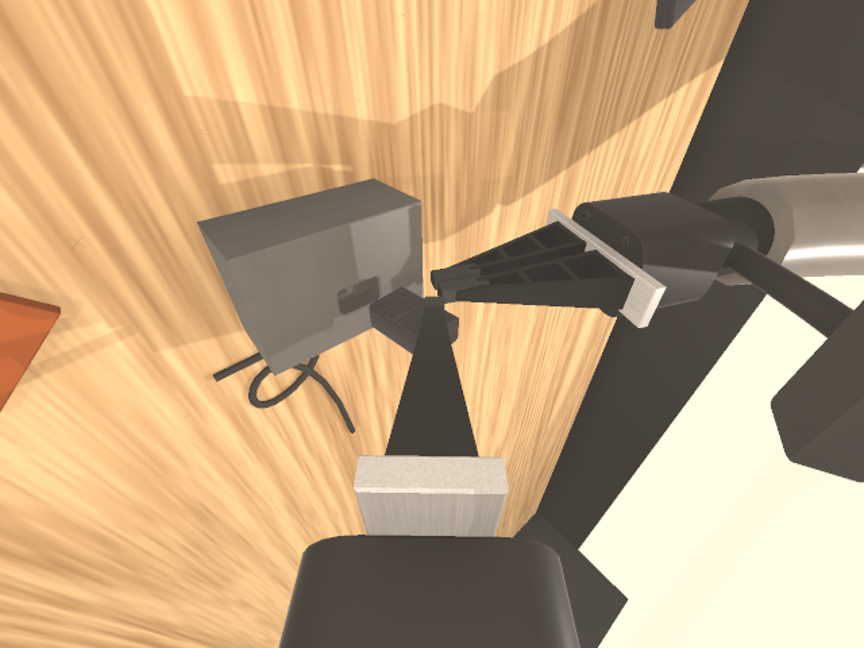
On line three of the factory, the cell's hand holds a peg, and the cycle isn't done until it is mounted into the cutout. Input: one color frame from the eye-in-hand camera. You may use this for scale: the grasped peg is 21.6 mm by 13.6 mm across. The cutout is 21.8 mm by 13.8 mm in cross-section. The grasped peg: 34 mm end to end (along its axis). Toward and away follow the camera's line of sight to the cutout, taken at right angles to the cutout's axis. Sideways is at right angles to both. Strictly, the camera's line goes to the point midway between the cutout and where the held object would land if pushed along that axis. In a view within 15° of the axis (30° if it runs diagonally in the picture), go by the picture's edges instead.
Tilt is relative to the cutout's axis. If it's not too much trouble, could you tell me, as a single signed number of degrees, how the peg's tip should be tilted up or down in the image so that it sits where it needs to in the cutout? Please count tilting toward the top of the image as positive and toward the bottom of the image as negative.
+6.0°
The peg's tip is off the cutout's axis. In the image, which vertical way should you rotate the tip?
Up
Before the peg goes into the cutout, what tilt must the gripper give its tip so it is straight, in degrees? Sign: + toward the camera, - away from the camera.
-3.6°
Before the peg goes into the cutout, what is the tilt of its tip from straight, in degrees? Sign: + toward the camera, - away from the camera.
+3.6°
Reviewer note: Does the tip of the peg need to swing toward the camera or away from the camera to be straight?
The tip needs to swing 3.6° away from the camera.
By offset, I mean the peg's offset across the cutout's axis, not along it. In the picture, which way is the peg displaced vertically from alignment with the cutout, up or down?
Up
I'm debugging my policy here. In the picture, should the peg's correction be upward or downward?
Downward
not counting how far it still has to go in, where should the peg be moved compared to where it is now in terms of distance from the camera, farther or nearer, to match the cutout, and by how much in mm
nearer, 5.3 mm
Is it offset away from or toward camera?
Away
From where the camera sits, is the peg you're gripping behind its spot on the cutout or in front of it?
Behind
